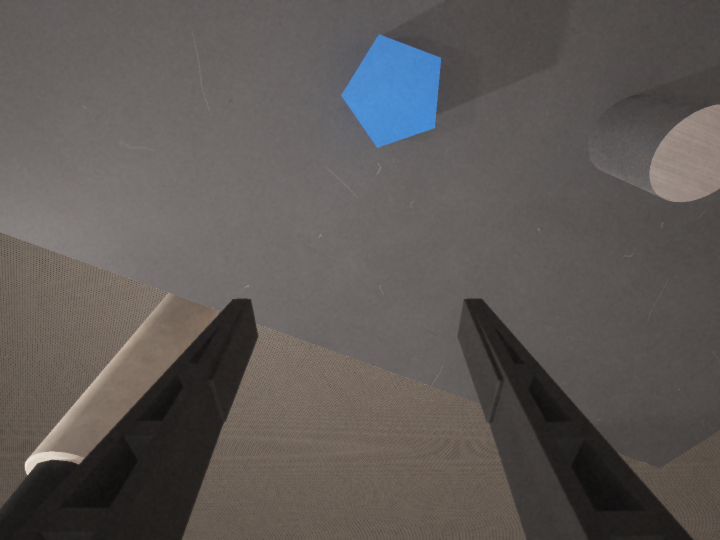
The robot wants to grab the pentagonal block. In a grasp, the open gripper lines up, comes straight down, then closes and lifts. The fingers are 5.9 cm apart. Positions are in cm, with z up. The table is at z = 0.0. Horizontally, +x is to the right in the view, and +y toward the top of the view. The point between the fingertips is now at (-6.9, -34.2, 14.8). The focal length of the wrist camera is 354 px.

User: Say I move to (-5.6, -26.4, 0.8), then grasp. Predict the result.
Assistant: It slips out as the fingers close.

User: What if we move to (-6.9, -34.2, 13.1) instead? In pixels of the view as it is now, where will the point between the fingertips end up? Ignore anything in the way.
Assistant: (358, 285)

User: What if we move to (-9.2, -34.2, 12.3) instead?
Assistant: (294, 272)
